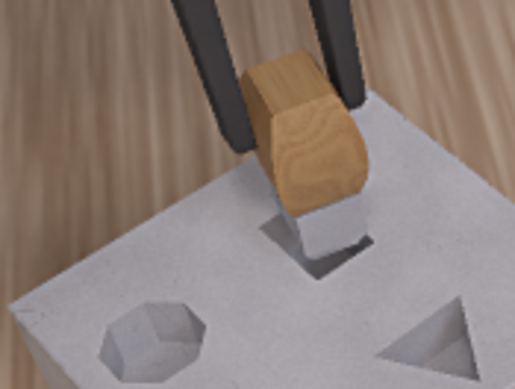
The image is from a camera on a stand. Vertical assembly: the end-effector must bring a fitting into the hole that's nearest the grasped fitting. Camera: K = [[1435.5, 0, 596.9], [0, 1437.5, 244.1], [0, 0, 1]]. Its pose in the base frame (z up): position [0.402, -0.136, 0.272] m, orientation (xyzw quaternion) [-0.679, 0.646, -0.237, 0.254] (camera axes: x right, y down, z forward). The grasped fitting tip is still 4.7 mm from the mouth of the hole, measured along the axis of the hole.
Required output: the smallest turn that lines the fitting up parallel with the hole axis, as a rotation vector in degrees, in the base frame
[0, 0, 0]

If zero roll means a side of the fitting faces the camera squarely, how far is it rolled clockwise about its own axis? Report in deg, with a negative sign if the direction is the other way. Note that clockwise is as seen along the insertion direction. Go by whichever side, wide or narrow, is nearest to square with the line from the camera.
-13

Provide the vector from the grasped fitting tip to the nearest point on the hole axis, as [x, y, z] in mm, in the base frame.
[2.6, 2.6, 0.0]

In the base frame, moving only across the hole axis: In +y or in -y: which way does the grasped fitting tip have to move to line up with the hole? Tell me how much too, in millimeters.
+y, 2.6 mm

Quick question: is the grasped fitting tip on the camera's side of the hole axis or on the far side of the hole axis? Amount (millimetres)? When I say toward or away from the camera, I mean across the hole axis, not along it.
camera's side, 3.3 mm

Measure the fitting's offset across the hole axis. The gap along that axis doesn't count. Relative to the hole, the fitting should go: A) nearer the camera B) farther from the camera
B

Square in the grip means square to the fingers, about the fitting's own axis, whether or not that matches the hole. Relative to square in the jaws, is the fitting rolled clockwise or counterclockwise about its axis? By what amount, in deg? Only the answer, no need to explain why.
clockwise, 2°

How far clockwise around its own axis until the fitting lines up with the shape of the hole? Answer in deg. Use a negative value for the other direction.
-15

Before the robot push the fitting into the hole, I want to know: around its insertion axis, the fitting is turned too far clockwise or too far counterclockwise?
Too far clockwise

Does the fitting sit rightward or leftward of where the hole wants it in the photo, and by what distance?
Rightward, 1.6 mm

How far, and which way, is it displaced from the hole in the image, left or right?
1.6 mm right
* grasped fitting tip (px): [323, 229]
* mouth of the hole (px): [316, 234]
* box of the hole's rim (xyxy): [257, 190, 375, 281]
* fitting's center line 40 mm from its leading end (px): [291, 90]
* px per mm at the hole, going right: 4.8
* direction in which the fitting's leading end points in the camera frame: [0.01, 0.65, 0.76]
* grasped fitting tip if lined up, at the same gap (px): [313, 220]
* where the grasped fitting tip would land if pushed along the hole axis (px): [326, 244]
